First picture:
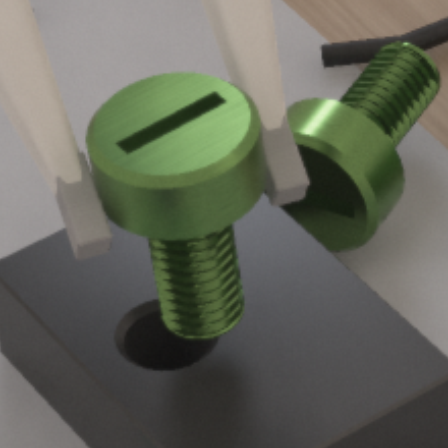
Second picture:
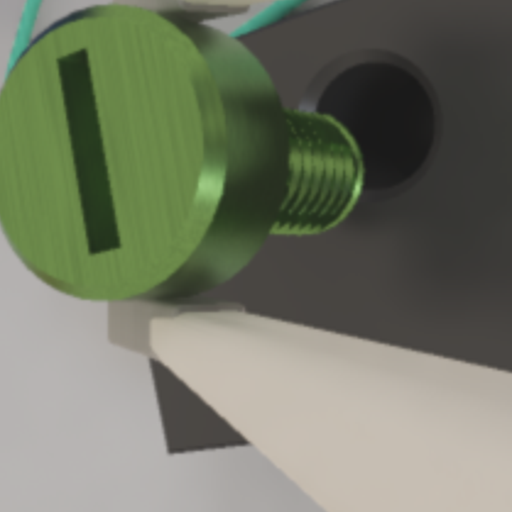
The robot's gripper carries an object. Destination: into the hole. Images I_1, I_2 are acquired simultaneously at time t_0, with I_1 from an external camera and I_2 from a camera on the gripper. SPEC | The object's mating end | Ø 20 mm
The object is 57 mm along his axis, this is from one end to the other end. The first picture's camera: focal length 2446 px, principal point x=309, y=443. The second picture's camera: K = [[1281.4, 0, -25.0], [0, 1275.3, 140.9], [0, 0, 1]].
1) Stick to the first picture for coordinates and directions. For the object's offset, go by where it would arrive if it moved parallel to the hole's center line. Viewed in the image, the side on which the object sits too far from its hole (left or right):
Right
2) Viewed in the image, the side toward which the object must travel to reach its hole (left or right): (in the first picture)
Left
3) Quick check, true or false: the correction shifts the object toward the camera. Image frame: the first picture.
False
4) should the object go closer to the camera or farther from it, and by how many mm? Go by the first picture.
farther from the camera, 3.3 mm
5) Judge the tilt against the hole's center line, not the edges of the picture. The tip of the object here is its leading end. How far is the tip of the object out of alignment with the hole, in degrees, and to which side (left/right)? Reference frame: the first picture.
3 degrees, right
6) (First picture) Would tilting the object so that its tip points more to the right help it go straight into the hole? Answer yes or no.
no
